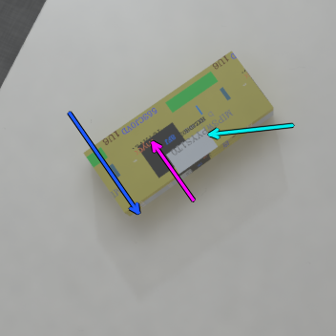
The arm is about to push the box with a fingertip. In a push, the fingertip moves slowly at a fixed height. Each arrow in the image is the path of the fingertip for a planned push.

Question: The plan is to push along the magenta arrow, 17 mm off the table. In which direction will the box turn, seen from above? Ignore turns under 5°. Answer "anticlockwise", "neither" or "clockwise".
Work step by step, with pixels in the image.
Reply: The push goes from [193, 199] to [152, 142].
In the image, it goes mostly up.
The center of mass is at [180, 133].
The push's line passes left of the center of mass.
Pushing up, left of the center of mass, turns it clockwise.
Answer: clockwise
